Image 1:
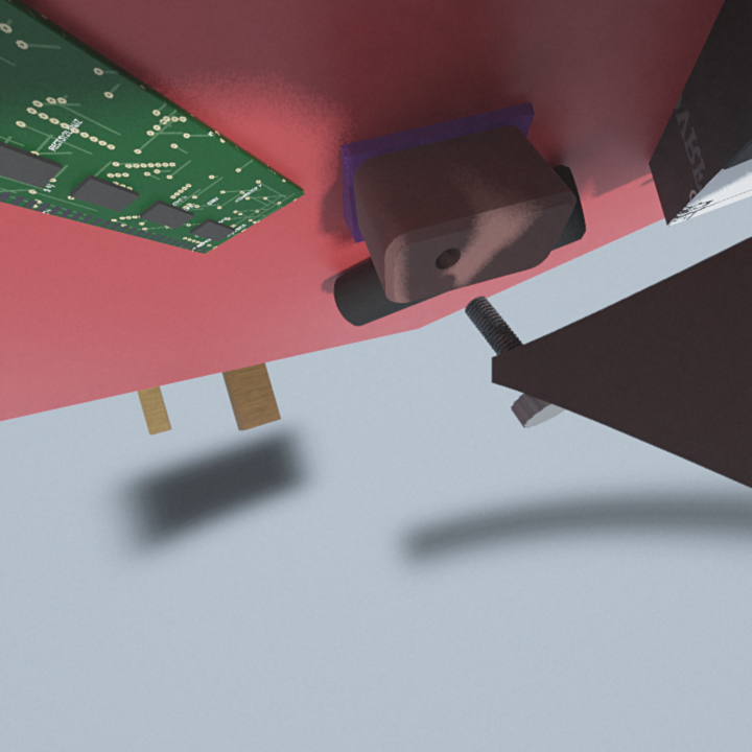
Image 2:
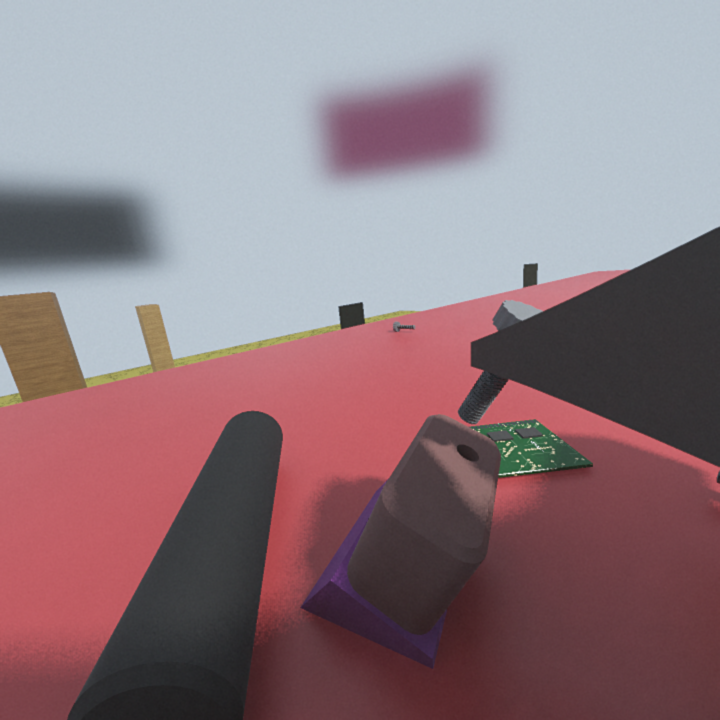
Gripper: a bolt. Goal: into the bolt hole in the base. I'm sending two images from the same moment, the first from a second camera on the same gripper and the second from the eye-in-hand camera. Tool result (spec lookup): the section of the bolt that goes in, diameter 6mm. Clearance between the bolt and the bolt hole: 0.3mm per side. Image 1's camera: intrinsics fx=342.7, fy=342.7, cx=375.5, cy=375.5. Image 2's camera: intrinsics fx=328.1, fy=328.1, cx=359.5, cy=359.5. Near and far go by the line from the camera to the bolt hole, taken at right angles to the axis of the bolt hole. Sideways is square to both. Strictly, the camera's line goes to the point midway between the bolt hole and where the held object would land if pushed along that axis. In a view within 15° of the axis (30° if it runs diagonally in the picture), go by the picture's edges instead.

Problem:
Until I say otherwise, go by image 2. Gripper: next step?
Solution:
Swing the bolt's back end 5° to the left and 7° further from the camera, pivoting on its tip. Move the bolt 4 mm to the right and 3 mm further from the camera. Then push it straight in.
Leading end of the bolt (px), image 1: (475, 304)
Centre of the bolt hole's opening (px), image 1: (448, 259)
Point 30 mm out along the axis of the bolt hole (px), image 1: (503, 363)
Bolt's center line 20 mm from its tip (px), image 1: (525, 369)
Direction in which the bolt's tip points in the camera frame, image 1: [-0.40, -0.78, 0.48]
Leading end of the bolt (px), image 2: (467, 416)
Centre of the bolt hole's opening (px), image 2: (467, 452)
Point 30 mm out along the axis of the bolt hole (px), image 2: (521, 360)
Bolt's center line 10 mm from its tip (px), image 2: (487, 388)
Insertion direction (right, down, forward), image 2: [-0.29, 0.86, 0.43]
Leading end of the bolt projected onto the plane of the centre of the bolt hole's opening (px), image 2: (449, 449)
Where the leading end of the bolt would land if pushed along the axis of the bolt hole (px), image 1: (456, 269)

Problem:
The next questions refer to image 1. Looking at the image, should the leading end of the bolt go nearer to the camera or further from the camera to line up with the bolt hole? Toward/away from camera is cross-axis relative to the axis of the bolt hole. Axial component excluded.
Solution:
Nearer
